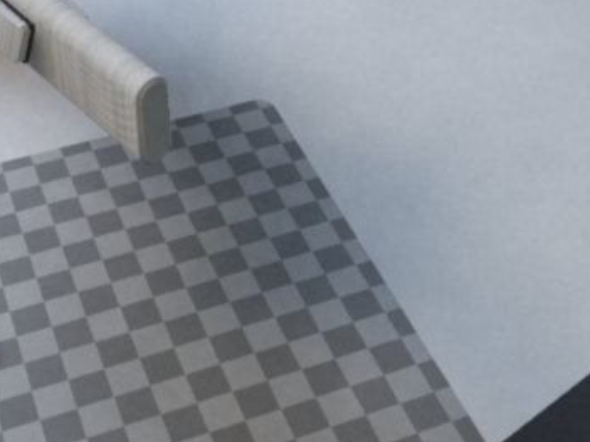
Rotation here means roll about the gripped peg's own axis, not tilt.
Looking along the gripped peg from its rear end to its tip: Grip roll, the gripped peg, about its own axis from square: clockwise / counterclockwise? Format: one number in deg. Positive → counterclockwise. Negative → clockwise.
-17
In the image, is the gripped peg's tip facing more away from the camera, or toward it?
Toward
